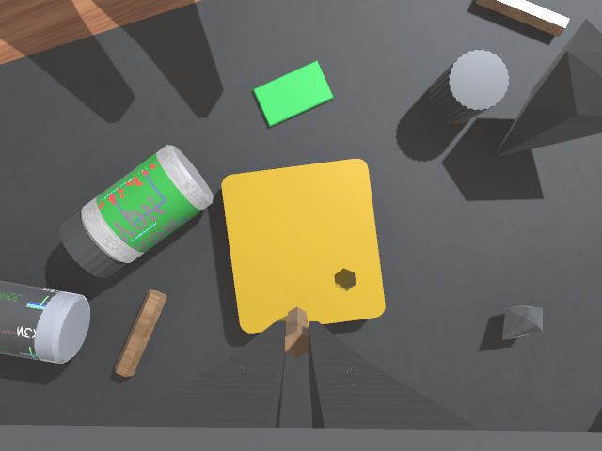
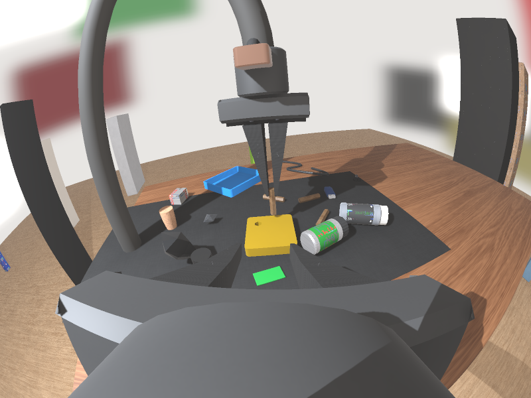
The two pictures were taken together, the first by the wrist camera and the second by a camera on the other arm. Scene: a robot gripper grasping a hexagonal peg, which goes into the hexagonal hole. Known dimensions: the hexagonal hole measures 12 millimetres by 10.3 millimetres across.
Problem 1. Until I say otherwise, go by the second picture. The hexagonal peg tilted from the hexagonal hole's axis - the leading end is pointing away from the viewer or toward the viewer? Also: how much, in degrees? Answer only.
0°
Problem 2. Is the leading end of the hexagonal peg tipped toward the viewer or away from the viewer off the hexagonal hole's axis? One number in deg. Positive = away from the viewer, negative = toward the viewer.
0
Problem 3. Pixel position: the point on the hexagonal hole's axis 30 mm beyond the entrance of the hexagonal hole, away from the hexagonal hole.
(256, 207)
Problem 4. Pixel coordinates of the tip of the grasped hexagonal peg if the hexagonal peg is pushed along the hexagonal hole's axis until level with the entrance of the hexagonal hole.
(273, 217)
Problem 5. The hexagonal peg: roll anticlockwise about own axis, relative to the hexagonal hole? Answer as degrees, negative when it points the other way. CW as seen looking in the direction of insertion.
-8
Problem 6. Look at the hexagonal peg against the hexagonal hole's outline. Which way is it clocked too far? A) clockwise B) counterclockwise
A
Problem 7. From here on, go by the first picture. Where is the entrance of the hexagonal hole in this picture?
(345, 279)
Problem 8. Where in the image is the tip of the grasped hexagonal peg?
(297, 317)
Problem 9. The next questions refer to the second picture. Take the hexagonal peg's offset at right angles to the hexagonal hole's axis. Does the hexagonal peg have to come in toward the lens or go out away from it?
in
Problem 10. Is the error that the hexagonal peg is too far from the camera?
Yes
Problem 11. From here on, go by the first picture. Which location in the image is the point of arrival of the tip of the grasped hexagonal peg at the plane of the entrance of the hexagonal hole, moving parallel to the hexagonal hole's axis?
(297, 313)
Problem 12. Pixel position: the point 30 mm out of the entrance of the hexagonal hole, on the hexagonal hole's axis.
(352, 289)
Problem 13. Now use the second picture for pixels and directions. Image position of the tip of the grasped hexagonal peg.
(273, 213)
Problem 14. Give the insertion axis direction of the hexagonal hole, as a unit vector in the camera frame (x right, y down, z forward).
[0.09, 0.88, 0.47]
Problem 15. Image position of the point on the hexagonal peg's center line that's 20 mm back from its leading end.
(272, 202)
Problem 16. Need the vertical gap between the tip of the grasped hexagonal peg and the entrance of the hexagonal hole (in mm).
7.9 mm
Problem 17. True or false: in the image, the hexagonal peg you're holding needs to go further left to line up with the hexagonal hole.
True
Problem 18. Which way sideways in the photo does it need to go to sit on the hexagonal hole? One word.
left
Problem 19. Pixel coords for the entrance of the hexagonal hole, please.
(258, 223)
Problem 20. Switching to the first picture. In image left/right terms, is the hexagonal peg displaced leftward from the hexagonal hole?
Yes
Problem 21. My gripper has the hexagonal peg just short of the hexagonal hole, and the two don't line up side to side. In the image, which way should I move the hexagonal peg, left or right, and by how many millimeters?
Right, 24.1 mm
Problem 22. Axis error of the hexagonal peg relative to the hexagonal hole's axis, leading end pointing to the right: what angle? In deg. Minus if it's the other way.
0
